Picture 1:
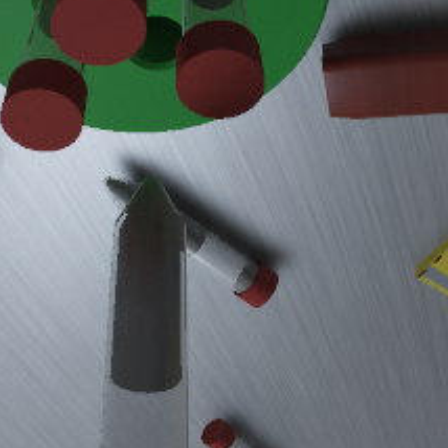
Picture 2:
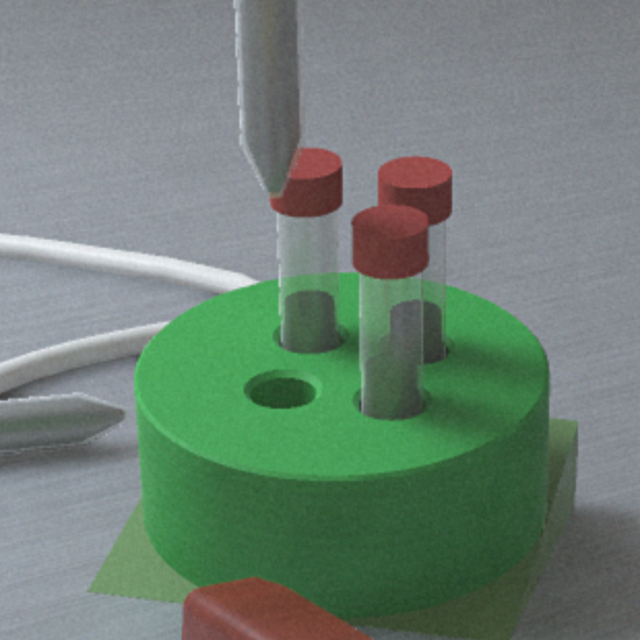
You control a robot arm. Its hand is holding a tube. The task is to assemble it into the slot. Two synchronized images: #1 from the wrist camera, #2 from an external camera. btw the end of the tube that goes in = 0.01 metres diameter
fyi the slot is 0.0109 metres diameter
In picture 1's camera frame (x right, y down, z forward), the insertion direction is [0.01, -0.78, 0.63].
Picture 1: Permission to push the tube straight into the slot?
Yes. It's lined up and straight, so guide it straight in.
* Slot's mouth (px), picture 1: (157, 43)
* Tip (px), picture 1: (151, 181)
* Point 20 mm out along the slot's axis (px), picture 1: (154, 114)
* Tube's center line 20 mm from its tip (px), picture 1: (148, 295)
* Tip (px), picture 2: (274, 194)
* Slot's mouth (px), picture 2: (283, 388)
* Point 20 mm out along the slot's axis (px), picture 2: (279, 280)
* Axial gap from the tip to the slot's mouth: 35 mm
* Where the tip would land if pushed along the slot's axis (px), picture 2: (282, 388)
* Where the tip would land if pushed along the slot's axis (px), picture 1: (156, 43)

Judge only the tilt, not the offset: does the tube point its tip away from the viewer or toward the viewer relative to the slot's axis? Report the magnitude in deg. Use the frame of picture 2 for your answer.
0°
